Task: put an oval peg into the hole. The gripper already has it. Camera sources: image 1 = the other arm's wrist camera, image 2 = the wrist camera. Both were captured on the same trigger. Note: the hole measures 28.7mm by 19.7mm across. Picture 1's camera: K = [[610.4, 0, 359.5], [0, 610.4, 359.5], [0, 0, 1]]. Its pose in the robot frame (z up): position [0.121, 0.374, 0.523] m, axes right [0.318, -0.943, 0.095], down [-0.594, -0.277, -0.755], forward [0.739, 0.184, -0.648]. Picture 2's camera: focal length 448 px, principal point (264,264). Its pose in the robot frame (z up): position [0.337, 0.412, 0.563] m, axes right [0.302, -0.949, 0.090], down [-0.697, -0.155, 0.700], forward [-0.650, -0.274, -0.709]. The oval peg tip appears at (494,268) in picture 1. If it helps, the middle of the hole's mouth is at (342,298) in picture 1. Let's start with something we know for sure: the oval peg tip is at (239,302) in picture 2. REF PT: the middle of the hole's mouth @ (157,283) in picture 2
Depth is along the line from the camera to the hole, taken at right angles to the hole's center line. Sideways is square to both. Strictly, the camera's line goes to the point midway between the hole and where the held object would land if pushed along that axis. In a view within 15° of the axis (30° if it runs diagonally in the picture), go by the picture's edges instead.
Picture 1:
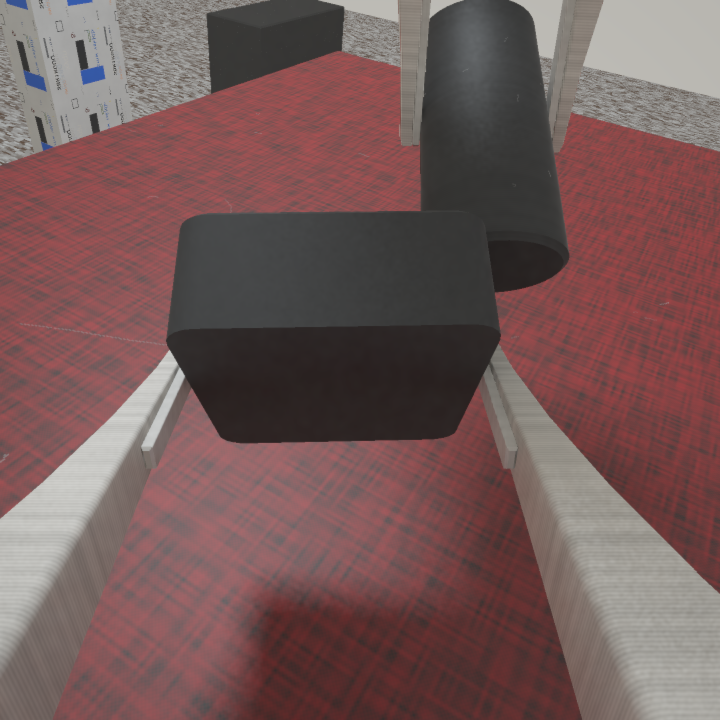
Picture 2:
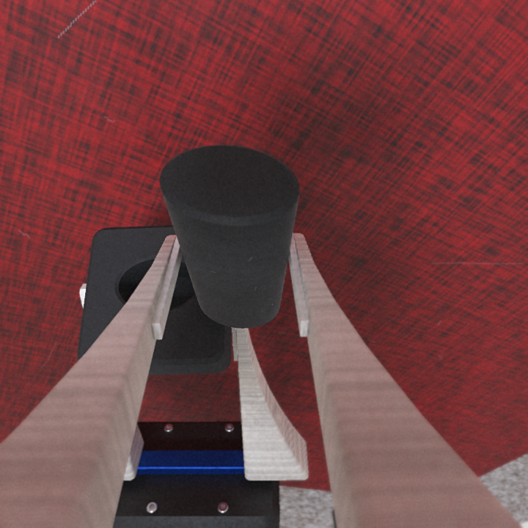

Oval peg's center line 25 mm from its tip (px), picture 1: (486,172)
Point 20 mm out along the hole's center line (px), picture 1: (341,219)
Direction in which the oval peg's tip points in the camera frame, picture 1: [-0.04, 0.88, -0.47]
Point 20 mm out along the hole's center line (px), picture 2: (140,262)
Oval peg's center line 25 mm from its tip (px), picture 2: (236,273)
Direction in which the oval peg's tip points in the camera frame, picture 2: [-0.02, 0.41, 0.91]
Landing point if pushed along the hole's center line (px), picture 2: (239,303)
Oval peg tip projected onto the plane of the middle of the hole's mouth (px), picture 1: (494,273)
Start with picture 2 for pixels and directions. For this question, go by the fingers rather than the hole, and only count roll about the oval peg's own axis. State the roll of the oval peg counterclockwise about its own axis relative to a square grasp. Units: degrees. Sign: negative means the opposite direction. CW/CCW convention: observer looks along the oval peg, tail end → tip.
-9
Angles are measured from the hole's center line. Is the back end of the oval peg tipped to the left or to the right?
right
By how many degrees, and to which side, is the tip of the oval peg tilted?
5° to the left
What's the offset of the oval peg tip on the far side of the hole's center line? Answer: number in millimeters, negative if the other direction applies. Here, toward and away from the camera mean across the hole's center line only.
-21.9
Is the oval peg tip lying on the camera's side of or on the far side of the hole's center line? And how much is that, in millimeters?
21.9 mm to the camera's side
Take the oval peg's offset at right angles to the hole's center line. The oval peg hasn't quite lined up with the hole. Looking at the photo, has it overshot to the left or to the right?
It has overshot to the right.
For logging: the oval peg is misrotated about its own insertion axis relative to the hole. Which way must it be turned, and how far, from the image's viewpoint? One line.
counterclockwise 9 degrees
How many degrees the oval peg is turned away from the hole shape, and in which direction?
9° clockwise
